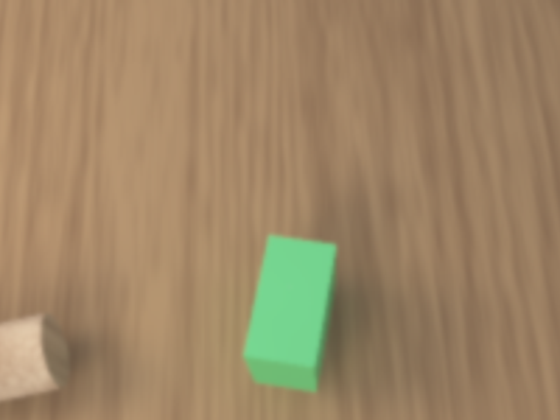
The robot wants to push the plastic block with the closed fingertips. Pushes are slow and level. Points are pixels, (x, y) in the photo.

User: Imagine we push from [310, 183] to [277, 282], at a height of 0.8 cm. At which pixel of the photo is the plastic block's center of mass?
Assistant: [293, 316]

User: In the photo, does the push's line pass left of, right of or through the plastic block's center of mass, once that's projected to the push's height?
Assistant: Left of it

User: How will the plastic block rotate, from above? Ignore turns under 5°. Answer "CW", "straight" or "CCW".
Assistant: CCW
